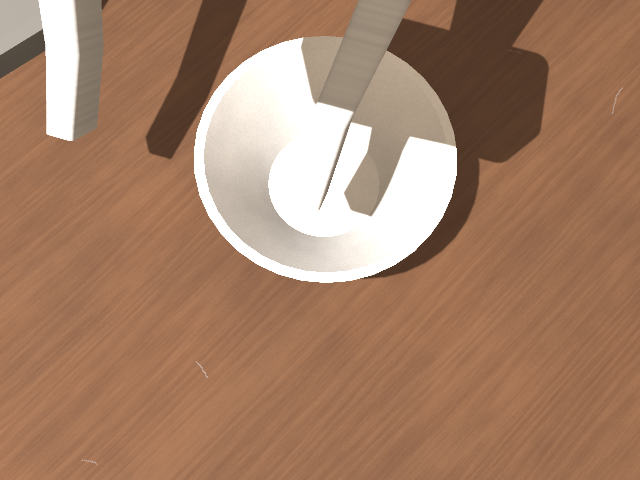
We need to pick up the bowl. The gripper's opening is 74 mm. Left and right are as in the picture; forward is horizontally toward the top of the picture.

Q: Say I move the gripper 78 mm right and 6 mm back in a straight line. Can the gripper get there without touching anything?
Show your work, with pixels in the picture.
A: Path of the gripper's tip: [189, 163] to [423, 181]
Height above the table: 48 mm to 48 mm
Nothing is in the way.
Answer: Yes
